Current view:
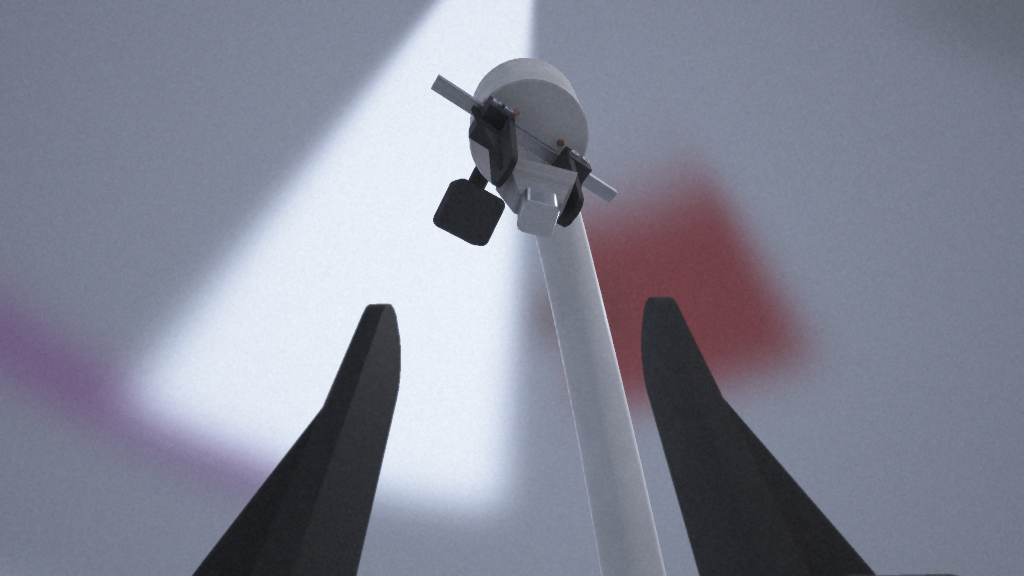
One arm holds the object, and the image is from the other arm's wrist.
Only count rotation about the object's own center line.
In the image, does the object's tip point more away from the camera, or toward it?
Toward

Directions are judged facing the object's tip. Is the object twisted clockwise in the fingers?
No

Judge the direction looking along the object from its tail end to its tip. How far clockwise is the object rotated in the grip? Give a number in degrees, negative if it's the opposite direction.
19
